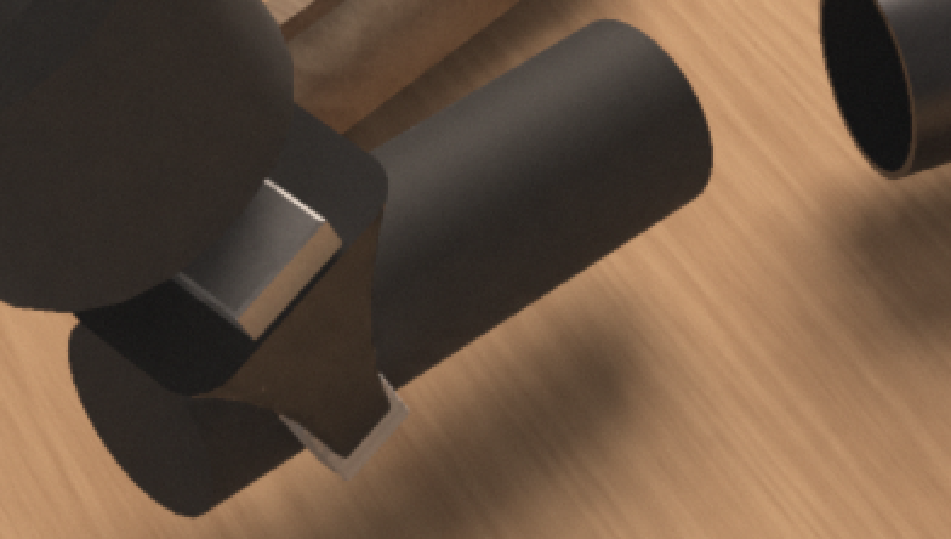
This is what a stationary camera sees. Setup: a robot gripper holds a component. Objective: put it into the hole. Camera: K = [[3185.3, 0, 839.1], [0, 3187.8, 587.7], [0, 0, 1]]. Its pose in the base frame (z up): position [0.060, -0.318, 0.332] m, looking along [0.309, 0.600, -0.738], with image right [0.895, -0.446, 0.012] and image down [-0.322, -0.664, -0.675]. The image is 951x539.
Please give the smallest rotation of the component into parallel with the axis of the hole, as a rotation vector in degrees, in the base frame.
[0, -2, -21]

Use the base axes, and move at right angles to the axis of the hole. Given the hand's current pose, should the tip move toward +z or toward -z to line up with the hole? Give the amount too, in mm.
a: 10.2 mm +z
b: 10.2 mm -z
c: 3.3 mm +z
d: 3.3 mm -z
d

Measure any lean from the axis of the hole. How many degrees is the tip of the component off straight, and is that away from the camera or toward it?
17°, away from the camera

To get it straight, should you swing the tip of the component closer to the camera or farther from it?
closer

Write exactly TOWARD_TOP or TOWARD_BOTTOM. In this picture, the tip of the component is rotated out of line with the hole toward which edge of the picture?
TOWARD_TOP

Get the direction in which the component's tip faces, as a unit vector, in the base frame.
[0.93, 0.35, -0.03]
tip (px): [640, 112]
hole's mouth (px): [866, 75]
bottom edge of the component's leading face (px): [686, 202]
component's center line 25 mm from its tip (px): [519, 187]
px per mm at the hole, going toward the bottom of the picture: 6.6
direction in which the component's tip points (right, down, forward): [0.68, -0.51, 0.53]
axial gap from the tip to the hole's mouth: 36.5 mm
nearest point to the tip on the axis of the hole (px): [649, 141]
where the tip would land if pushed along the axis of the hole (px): [857, 47]
